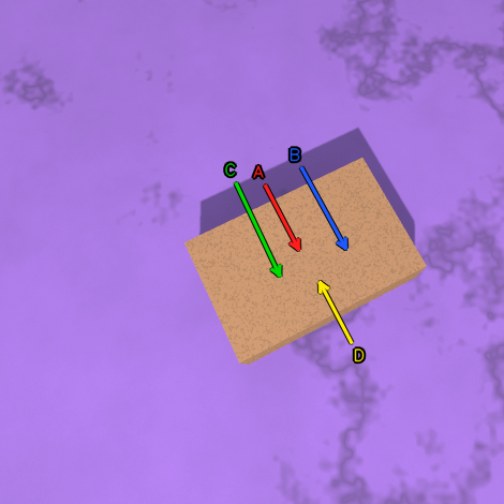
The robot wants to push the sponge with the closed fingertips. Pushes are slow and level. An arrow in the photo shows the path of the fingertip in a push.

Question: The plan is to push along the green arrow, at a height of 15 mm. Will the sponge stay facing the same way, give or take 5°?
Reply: No.
